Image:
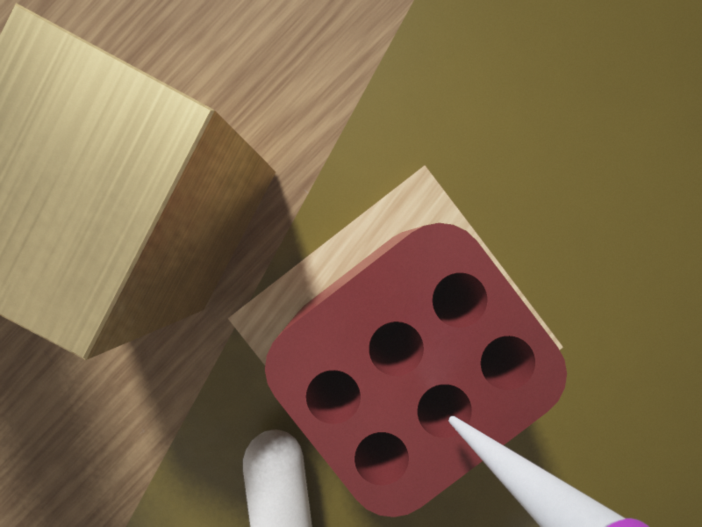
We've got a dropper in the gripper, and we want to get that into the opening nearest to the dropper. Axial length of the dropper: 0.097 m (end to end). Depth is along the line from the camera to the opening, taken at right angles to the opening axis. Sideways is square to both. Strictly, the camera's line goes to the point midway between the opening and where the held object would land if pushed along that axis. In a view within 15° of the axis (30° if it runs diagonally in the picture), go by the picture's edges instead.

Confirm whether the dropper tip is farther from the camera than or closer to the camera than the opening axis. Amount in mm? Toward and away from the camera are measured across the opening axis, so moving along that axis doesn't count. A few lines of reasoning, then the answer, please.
Tip at (452, 420), opening at (444, 411)
Gap along the axis ≈ 9.4 mm
Pushed straight in, it lands at (444, 405)
Its miss has a component of 4.8 px closer to the camera
Scale that way ≈ 3.68 px/mm
Offset = 4.8 / 3.68 = 1.3 mm
Answer: Closer, 1.3 mm

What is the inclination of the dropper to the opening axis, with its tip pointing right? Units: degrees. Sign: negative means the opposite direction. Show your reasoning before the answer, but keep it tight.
Tip at (452, 420)
30 mm back along its center line: (531, 486)
If it were straight, that would be at (494, 491)
The difference has a component of 34.8 px right
At about 5.72 px/mm, that's 34.8 / 5.72 = 6.1 mm
Its tail end leans asin(6.1 / 30) = 12° that way, so its tip points left
Answer: -12

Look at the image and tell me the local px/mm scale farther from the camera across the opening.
3.7

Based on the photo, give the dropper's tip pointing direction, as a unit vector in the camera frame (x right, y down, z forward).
[-0.23, -0.02, 0.97]
